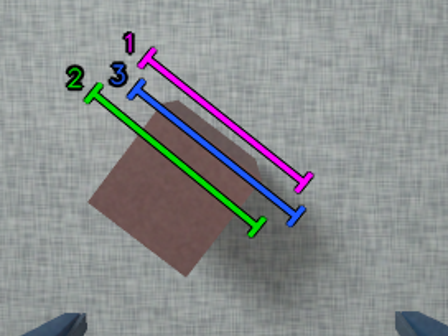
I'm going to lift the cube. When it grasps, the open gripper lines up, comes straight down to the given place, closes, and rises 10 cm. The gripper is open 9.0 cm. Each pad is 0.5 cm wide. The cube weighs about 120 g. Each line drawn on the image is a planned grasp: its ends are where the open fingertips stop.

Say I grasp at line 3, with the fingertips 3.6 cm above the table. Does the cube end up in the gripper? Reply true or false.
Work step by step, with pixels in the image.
Open fingertips: [136, 89] and [296, 216]
Way in: clear.
The fingers overlap it by 1.5 cm from their tips.
Width at the pads: 5.0 cm
Once gripped, the pads press on it head-on.
Weight: about 120 g
Center of mass: [181, 177], 2.1 cm horizontally from the middle of where it's gripped
The pads can hold that.
Answer: true
